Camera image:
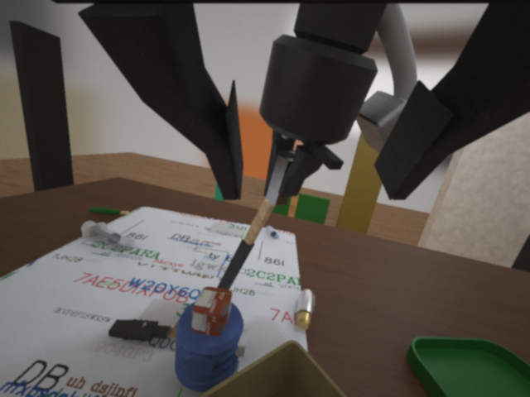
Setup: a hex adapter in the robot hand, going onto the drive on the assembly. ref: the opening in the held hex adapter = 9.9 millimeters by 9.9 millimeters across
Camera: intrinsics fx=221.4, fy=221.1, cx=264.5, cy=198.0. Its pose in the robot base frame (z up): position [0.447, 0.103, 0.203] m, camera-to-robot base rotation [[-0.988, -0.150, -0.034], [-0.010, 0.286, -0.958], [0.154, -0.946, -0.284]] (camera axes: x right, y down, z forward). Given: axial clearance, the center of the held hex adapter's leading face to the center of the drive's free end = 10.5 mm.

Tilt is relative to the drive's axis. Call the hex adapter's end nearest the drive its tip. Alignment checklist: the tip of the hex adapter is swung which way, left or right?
right

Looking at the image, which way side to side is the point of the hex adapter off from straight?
Right

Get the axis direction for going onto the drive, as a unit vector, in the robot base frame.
[0.28, -0.20, -0.94]

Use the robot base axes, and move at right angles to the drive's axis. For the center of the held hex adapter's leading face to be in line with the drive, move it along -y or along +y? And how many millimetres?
12.2 mm -y

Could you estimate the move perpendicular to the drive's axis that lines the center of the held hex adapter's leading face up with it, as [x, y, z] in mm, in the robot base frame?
[1.1, -12.2, 2.9]

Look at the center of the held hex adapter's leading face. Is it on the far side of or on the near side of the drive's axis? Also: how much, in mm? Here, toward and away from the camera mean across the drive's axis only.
12.0 mm to the near side

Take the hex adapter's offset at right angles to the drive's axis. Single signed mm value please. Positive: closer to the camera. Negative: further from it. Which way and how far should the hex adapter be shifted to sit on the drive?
-12.0

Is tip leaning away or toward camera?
away

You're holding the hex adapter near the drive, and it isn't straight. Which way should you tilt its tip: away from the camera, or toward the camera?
toward

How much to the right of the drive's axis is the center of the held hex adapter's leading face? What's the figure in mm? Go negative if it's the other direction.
3.9

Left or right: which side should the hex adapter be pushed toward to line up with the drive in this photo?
left

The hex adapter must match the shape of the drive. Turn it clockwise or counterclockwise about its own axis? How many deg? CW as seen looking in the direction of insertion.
29 degrees counterclockwise

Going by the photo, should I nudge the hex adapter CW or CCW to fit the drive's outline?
Nudge it 29° CCW.

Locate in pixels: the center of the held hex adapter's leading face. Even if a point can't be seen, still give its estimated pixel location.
(276, 198)

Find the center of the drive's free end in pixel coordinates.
(270, 200)

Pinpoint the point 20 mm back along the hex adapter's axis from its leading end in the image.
(282, 180)

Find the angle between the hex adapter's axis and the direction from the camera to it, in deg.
56

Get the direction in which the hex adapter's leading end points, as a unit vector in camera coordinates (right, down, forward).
[-0.22, 0.79, 0.58]

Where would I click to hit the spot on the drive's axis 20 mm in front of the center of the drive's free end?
(279, 183)

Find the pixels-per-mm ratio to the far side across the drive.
0.5

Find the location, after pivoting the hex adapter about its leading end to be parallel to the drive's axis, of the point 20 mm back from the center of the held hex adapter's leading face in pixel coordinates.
(286, 180)

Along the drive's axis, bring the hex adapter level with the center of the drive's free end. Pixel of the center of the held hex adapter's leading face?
(271, 207)
